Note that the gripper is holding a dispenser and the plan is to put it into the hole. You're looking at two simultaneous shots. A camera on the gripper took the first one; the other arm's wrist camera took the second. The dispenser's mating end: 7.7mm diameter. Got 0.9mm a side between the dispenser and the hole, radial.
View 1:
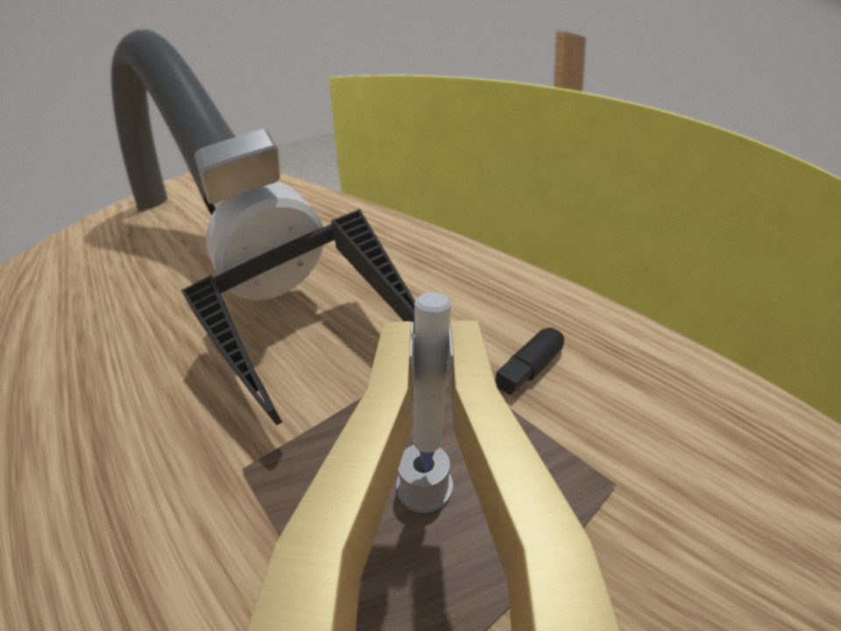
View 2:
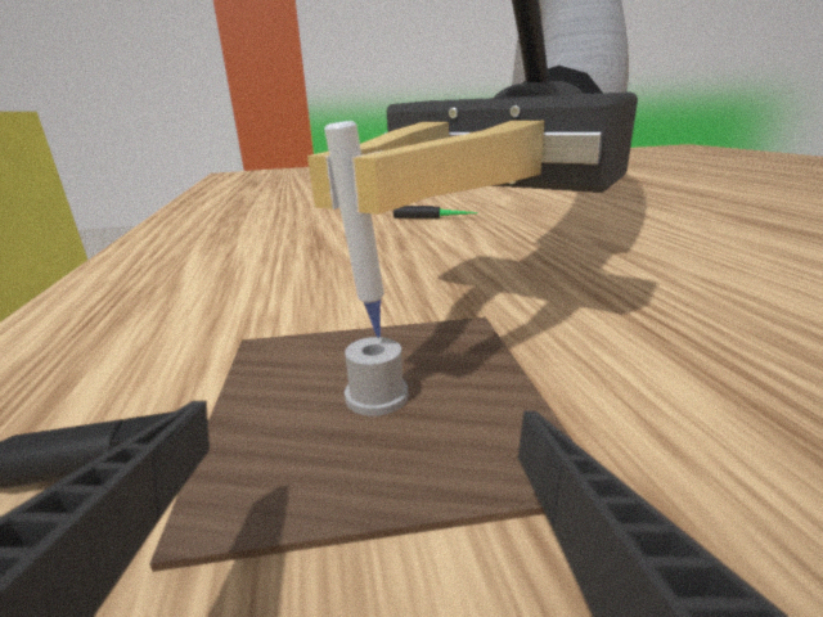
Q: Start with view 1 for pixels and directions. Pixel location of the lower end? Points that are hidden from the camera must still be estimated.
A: (426, 470)

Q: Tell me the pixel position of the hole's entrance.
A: (423, 463)

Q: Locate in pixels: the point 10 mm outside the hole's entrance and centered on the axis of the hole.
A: (423, 451)

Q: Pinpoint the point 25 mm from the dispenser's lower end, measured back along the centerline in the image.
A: (427, 432)

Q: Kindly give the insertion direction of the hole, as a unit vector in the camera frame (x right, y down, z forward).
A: [0.03, 0.78, 0.62]

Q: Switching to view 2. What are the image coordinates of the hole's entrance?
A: (373, 350)

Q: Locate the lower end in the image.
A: (378, 336)

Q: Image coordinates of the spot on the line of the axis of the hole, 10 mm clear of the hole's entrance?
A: (371, 327)

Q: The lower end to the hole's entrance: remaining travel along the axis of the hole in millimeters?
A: 3 mm

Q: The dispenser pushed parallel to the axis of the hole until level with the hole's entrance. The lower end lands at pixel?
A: (379, 343)

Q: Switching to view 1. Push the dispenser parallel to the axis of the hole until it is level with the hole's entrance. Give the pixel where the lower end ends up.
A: (426, 474)

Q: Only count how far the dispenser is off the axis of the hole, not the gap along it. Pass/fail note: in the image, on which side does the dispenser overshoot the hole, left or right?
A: Right

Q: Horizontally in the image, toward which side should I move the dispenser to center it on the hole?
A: The left.

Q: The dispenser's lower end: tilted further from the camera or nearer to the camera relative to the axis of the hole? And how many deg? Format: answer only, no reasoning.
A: Nearer, 5°

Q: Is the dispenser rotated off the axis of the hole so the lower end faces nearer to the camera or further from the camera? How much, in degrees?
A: Nearer, 5°

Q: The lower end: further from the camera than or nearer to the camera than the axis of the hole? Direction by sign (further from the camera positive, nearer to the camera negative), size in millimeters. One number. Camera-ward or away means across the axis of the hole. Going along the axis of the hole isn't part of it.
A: -5

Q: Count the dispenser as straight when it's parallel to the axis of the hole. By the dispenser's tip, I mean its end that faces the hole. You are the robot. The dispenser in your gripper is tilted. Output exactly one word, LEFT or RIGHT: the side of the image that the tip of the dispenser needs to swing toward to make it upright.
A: RIGHT
